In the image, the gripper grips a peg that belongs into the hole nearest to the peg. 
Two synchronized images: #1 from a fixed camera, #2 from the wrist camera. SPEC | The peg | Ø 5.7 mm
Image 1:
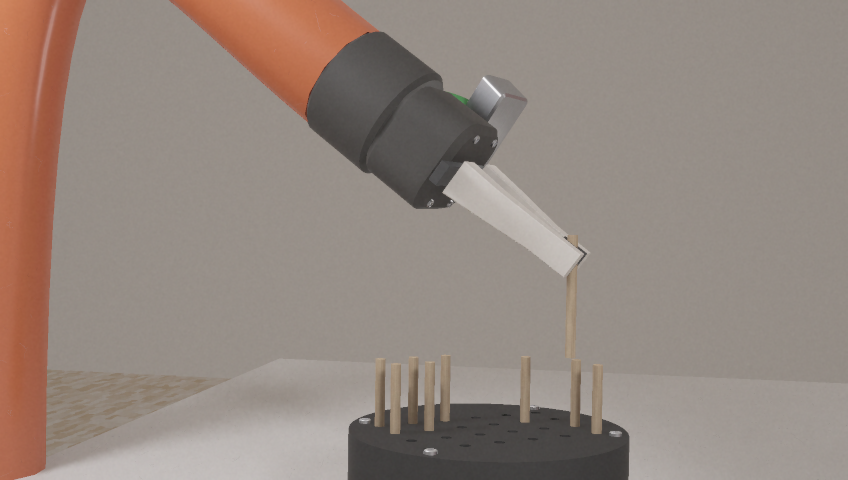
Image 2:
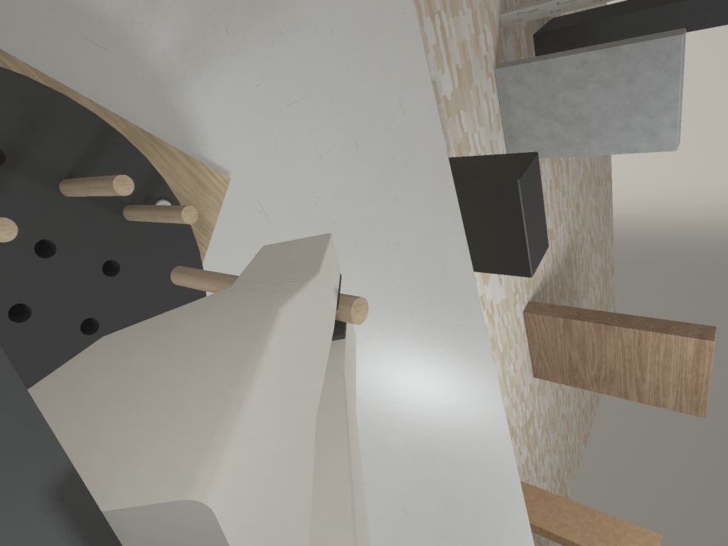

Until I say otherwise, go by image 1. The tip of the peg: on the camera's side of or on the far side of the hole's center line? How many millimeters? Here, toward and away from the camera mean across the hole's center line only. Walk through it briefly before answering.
Image 1: tip at (570, 357), hole at (565, 435)
Image 2: tip at (179, 275), hole at (111, 268)
Let g be the gap along the axis, d the offset away from image 1's camera, and s the offset to the right in image 1
s ≈ 1.9 mm
In image 1 it looks 43.1 mm out along the axis: 0.98 g + 0.21 d = 43.1
In image 2 it looks 17.8 mm out along the axis: 0.4 g - 0.71 d + 0.58 s = 17.8
Solving: g = 43.7 mm, d = 1.1 mm
=> 1.1 mm to the far side
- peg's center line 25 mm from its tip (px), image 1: (571, 312)
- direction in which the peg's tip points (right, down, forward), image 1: [-0.02, 1.00, 0.03]
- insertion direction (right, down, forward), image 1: [-0.01, 1.00, 0.03]
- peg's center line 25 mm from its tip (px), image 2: (230, 285)
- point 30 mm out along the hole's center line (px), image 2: (153, 277)
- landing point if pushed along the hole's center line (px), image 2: (114, 262)
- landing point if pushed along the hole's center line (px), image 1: (568, 435)
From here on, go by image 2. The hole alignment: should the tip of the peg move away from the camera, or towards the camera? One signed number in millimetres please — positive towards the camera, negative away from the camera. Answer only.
0.5
